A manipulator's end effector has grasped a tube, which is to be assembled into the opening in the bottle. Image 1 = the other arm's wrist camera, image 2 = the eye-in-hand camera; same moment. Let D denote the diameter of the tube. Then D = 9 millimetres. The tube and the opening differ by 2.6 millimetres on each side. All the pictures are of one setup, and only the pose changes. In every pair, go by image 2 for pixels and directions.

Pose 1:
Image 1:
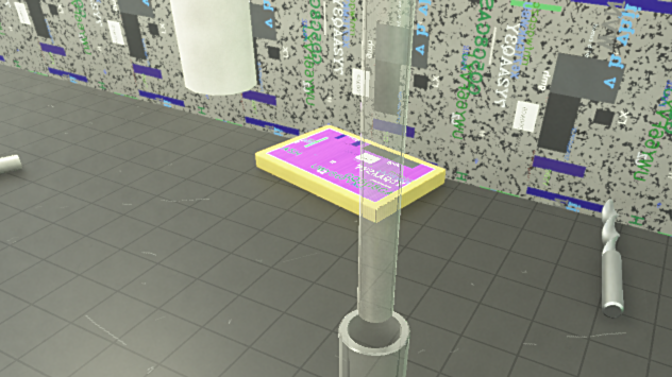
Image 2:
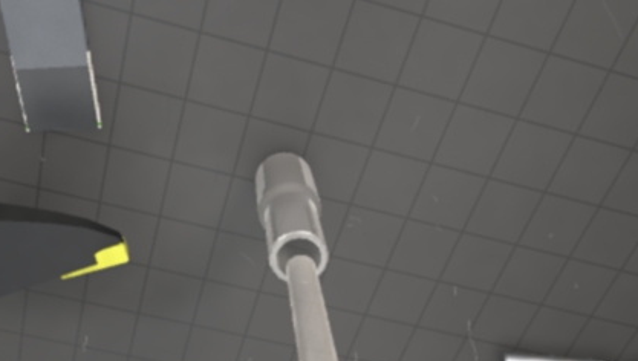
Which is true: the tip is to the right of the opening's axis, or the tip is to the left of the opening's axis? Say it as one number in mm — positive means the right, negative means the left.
0.0
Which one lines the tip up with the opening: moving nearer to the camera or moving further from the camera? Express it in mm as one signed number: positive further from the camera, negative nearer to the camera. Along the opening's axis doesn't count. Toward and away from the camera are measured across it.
0.0
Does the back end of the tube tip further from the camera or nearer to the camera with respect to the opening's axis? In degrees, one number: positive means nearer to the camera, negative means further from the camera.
0
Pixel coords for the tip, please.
[300, 268]
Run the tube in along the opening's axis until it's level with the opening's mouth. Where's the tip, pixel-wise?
[298, 258]

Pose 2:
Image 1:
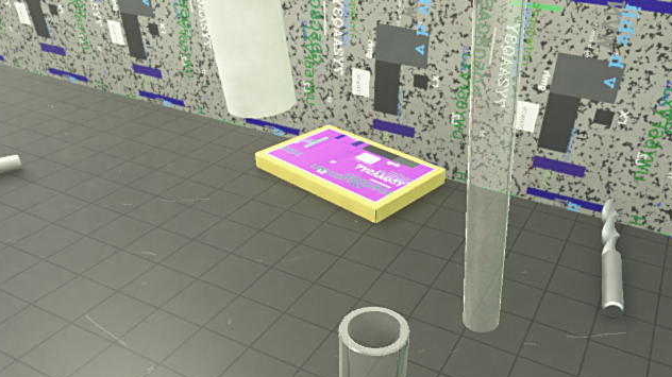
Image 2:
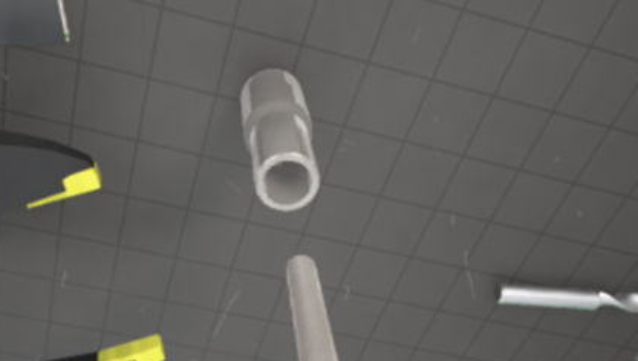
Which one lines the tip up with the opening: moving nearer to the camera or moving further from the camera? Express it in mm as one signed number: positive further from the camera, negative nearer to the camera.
-26.8
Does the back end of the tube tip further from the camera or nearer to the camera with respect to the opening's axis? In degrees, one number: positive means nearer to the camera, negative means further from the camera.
6
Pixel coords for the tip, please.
[300, 268]
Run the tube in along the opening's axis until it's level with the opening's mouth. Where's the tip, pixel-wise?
[298, 259]

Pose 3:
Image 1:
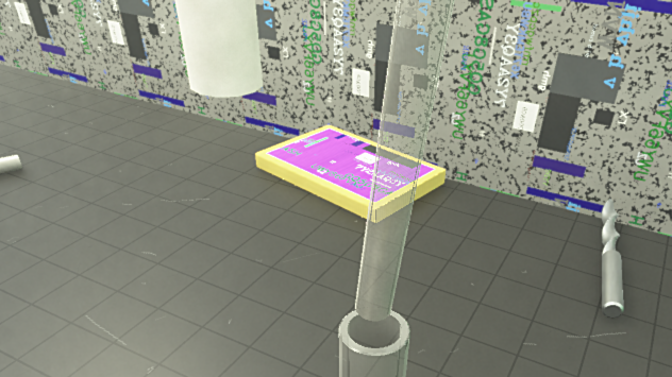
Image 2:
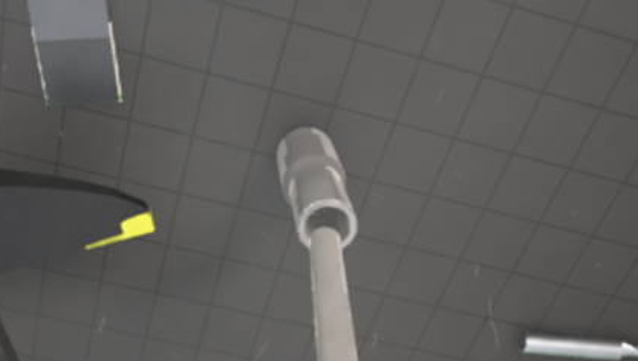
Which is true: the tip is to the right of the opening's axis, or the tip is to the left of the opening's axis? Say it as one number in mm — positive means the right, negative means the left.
-1.9
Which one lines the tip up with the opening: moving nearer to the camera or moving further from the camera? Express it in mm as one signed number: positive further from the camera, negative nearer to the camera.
0.8
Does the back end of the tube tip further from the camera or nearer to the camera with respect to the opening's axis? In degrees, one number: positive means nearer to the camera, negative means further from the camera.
-5
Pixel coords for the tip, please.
[324, 240]
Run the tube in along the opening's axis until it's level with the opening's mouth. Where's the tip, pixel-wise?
[320, 227]

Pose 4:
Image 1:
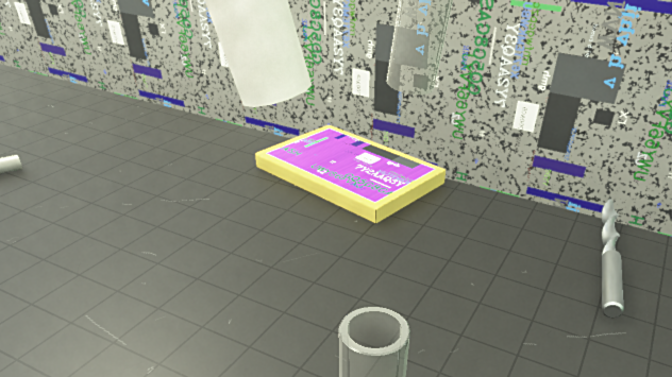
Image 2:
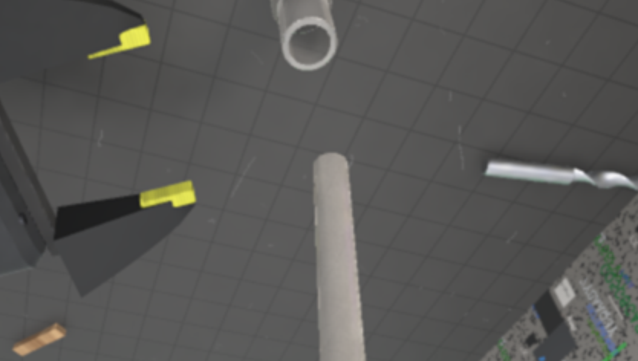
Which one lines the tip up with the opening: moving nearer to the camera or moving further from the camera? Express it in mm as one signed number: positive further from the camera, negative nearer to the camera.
-4.6
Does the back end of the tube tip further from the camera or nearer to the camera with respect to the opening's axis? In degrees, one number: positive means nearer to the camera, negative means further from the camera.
-6
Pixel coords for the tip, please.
[330, 165]
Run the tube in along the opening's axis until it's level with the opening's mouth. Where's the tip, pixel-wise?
[310, 58]
